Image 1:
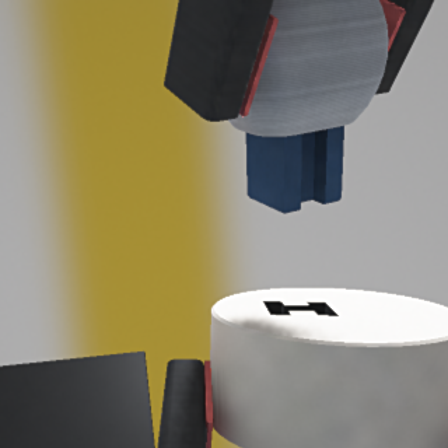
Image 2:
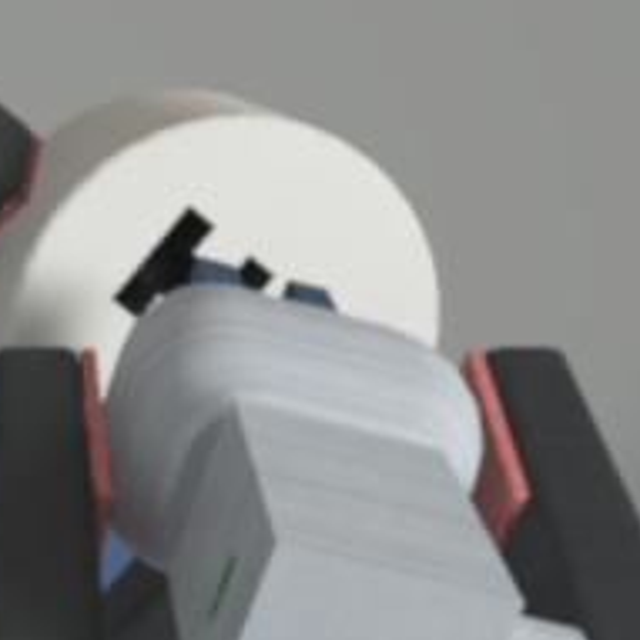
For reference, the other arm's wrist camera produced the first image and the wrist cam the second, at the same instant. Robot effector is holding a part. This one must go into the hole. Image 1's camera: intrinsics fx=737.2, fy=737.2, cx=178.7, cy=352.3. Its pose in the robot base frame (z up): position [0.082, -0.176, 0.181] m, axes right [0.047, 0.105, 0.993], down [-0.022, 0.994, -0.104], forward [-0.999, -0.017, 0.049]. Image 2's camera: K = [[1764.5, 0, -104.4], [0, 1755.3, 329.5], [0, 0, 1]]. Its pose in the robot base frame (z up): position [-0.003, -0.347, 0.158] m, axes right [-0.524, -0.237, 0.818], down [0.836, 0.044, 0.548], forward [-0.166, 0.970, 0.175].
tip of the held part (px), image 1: [293, 199]
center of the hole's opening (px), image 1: [299, 308]
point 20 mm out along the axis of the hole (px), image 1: [305, 196]
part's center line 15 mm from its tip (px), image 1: [294, 110]
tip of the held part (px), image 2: [240, 329]
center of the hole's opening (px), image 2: [193, 287]
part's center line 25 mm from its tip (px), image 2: [282, 454]
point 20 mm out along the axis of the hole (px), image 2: [265, 340]
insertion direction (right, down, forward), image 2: [-0.15, -0.26, 0.95]
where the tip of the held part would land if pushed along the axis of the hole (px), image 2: [173, 278]
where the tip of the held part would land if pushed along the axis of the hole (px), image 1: [287, 308]
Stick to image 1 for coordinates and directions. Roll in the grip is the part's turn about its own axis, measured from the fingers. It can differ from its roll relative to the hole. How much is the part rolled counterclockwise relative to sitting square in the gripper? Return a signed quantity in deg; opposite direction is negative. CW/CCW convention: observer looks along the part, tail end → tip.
-14
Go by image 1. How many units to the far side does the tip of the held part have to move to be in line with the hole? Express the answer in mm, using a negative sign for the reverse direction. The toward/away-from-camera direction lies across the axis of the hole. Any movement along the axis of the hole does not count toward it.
1.0
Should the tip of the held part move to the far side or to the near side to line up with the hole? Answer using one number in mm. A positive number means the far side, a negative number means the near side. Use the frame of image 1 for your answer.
1.0
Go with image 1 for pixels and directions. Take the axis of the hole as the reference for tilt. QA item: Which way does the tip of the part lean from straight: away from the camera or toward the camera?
The tip leans 14° away from the camera.
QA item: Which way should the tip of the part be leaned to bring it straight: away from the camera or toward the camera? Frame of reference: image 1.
The tip should be leaned 14° toward the camera.
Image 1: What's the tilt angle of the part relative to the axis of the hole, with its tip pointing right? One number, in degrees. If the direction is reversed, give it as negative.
3
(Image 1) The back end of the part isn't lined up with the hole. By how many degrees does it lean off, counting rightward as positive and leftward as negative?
-3°
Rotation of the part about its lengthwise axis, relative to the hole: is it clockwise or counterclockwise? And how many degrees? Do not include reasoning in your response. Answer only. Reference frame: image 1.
25 deg counterclockwise
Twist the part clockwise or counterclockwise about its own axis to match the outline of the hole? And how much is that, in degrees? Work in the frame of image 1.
25 deg clockwise
